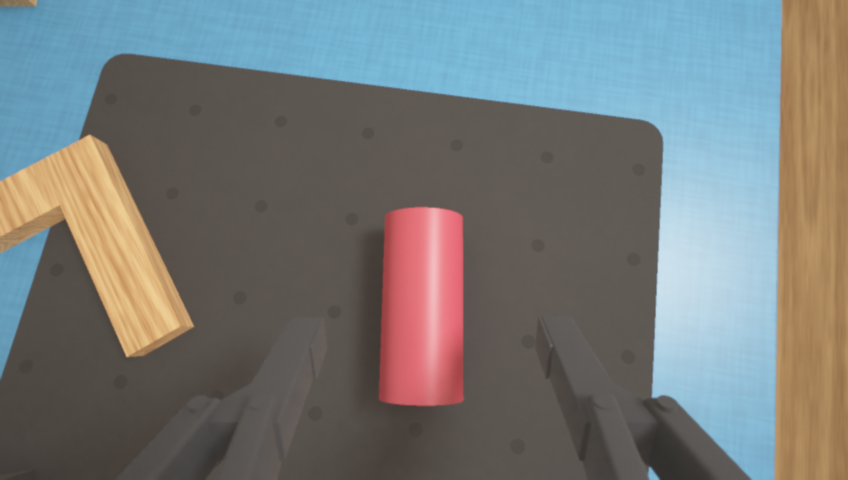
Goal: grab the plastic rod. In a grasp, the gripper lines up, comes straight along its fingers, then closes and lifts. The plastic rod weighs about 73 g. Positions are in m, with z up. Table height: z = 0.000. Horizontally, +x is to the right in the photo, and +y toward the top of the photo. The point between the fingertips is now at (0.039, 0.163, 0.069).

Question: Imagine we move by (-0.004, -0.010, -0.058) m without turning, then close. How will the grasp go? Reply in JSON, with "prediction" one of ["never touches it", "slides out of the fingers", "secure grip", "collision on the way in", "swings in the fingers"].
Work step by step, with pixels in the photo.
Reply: Open fingertips: (344, 355) and (499, 355)
Their height above the table: 0.011 m
Way in: clear.
The fingers overlap it by 0.031 m from their tips.
Width at the pads: 0.035 m
Once gripped, the pads press on it head-on.
Weight: about 73 g
Center of mass: (422, 305)
The pads can hold that.
Answer: {"prediction": "secure grip"}

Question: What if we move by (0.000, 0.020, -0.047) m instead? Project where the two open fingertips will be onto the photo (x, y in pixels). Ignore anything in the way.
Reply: (351, 286) and (510, 286)

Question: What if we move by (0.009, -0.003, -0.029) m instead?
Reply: (364, 341) and (542, 341)

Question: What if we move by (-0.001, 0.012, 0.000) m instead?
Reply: (324, 296) and (531, 295)

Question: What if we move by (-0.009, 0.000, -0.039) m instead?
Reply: (326, 333) and (494, 333)
